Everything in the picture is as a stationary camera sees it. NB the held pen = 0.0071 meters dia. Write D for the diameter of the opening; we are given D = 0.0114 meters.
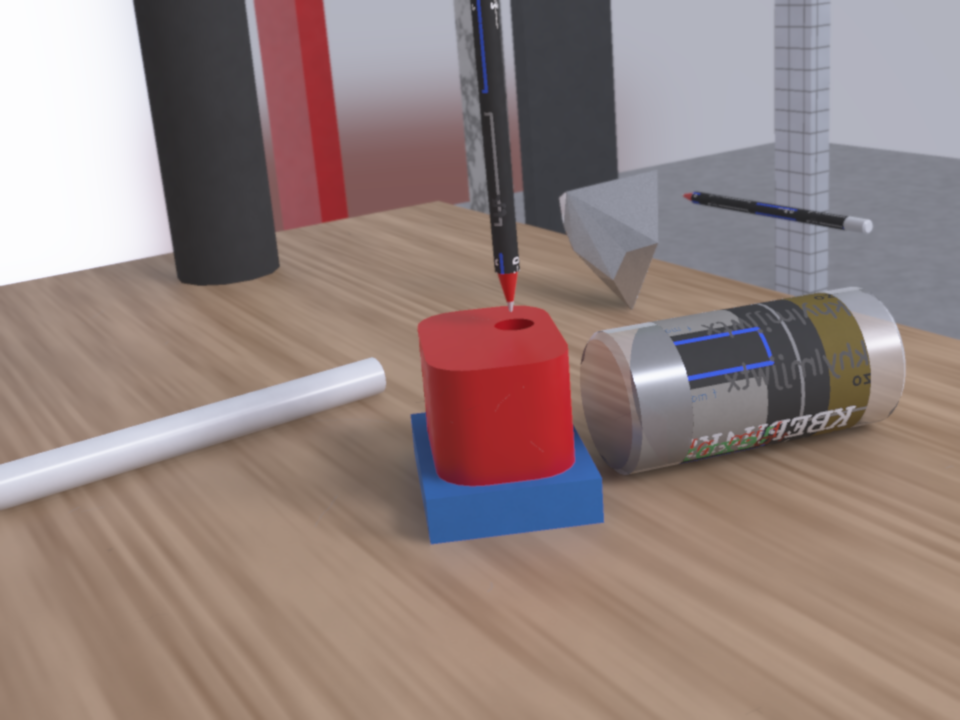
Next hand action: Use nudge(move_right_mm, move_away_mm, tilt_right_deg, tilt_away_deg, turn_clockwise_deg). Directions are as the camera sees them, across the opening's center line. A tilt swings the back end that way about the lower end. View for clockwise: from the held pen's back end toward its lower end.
nudge(0.7, 0.3, 1, 1, 0)

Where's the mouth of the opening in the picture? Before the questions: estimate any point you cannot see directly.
(514, 324)

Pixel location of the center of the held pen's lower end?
(510, 311)

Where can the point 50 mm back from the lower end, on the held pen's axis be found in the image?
(495, 133)

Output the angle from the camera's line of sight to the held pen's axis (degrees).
72 degrees

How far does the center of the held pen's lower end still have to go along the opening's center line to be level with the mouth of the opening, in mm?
4.0 mm

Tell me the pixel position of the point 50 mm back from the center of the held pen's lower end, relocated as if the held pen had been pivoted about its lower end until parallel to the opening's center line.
(497, 132)

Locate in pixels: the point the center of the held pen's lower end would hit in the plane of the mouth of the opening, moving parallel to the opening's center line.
(511, 324)
